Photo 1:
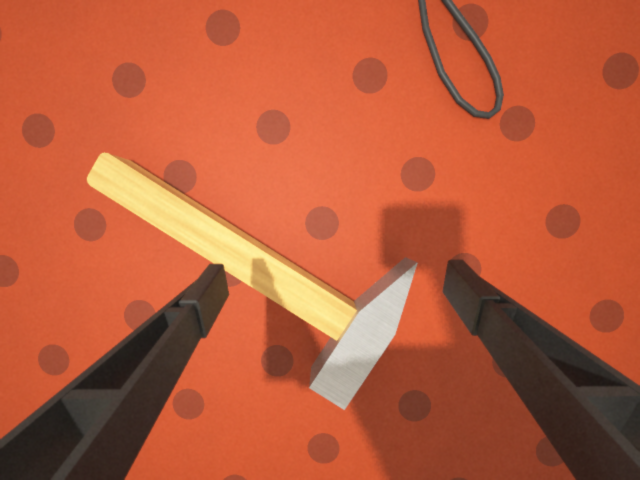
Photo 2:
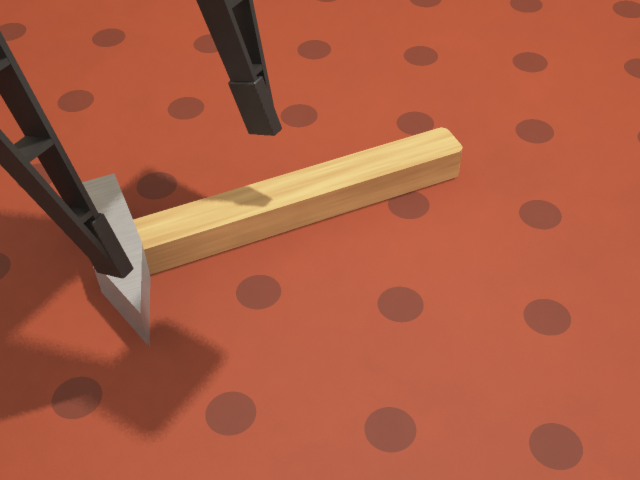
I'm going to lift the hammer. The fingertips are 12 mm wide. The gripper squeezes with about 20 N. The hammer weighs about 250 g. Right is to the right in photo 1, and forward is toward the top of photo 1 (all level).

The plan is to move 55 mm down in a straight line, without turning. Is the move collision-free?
No.
